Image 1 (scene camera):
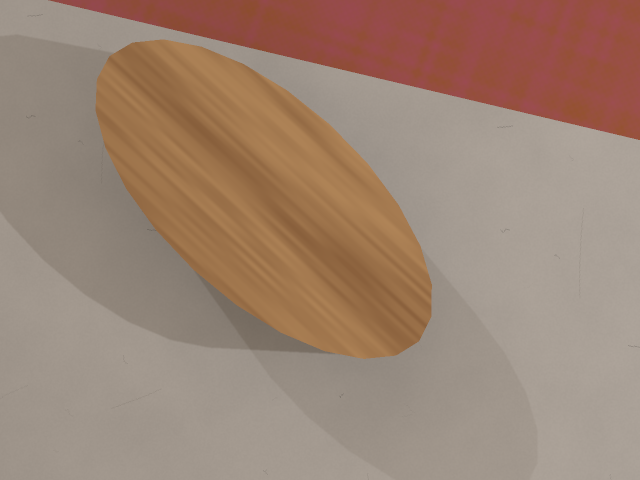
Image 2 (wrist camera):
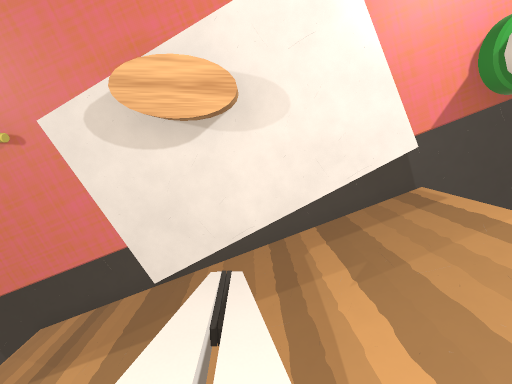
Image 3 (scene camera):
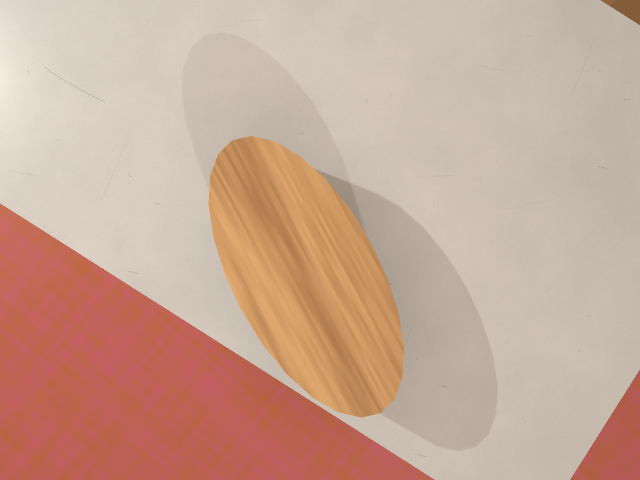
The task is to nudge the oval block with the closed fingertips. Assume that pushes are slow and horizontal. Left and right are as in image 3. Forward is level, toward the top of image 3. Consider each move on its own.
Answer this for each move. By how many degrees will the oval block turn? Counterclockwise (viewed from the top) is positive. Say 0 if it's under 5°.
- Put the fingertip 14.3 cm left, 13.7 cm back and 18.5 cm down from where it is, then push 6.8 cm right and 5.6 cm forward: -40
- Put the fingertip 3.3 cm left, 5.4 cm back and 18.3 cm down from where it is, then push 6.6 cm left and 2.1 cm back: 25
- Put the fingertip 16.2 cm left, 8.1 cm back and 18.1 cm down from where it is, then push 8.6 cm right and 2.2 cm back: -15
